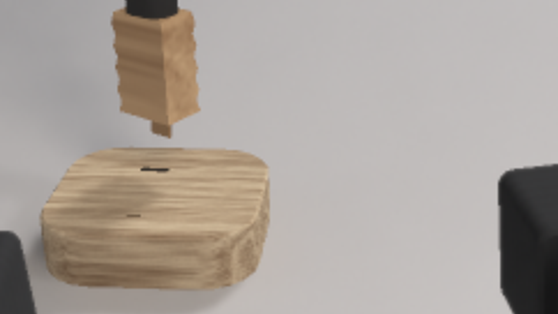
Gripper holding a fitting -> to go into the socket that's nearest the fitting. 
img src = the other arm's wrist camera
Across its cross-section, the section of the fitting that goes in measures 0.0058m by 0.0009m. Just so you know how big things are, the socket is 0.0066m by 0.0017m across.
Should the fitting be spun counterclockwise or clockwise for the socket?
Counterclockwise

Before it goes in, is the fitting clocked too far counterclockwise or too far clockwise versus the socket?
clockwise

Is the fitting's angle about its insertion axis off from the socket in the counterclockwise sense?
No.

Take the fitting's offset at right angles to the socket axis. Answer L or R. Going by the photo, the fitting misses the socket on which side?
R

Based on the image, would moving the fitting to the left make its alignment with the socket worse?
No

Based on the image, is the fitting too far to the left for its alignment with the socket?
No
